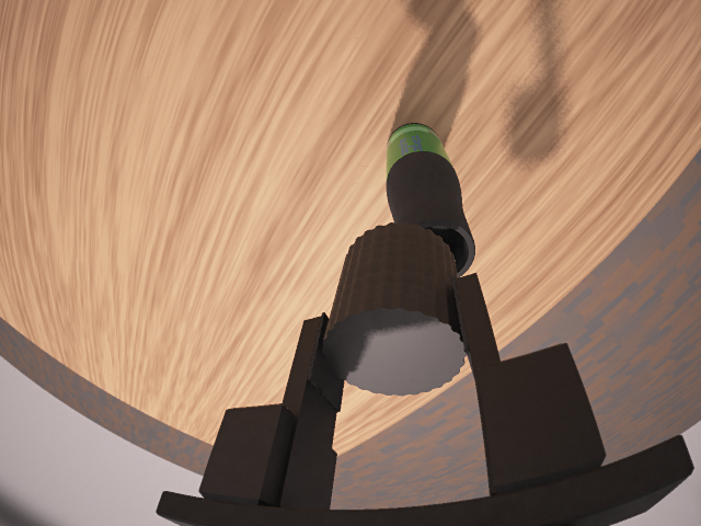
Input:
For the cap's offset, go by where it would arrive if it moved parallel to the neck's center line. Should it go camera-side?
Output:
No.

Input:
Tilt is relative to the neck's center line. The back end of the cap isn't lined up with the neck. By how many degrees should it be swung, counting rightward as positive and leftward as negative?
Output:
+3°

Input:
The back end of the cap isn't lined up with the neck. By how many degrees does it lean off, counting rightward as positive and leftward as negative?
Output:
-3°

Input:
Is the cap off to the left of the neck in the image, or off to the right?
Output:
It's off to the left.

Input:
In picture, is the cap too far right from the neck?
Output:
No

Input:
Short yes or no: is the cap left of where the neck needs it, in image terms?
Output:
Yes
